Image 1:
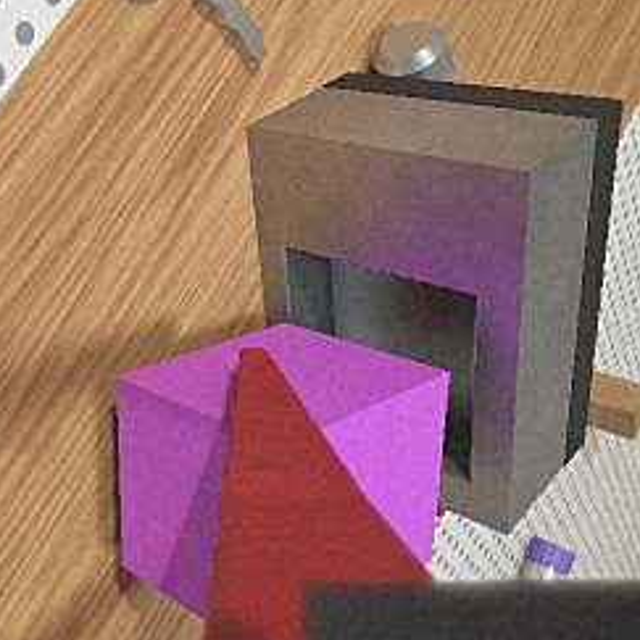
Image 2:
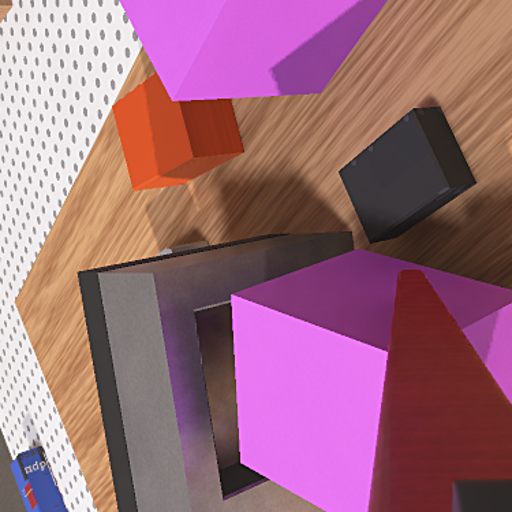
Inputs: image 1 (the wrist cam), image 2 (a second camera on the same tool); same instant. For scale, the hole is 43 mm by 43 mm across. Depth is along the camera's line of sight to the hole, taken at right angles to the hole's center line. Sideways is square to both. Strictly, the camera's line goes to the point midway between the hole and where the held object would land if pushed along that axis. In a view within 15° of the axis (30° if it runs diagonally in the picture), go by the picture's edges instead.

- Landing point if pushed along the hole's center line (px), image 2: (266, 347)
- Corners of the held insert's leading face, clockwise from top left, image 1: (285, 322), (449, 371), (432, 561), (280, 489)
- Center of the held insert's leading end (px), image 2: (302, 351)
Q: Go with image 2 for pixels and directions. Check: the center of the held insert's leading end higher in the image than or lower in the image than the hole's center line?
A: Higher
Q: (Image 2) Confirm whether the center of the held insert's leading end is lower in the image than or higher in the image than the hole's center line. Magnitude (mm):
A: Higher, 7.0 mm
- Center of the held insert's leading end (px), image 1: (355, 436)
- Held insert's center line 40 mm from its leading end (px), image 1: (211, 504)
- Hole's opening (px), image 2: (284, 379)
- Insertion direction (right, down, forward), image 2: [-0.68, 0.02, 0.74]
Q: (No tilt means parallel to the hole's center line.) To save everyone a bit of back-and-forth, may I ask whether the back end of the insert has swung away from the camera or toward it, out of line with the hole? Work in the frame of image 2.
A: Away
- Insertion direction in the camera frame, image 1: [0.68, -0.45, 0.58]
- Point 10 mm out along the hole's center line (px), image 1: (346, 385)
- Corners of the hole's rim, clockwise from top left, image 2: (195, 311), (337, 275), (359, 436), (225, 497)
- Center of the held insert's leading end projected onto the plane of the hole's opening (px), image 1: (391, 403)
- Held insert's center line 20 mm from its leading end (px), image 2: (369, 378)
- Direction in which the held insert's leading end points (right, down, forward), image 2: [-0.74, -0.21, 0.64]
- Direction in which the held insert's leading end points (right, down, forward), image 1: [0.74, -0.22, 0.63]
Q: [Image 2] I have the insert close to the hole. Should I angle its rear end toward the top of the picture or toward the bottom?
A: Top
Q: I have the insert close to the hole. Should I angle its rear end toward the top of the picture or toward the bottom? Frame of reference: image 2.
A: Top
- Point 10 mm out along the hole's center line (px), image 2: (311, 383)
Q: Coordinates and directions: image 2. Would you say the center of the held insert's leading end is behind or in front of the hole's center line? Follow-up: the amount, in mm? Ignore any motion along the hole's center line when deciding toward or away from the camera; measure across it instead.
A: In front, 7.0 mm
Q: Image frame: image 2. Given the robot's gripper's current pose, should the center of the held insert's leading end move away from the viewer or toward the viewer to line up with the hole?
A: Away
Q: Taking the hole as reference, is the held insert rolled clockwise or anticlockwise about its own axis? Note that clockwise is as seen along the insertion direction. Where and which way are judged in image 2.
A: Anticlockwise
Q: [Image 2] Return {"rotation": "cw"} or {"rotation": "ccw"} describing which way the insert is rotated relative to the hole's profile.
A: {"rotation": "ccw"}
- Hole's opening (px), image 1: (374, 362)
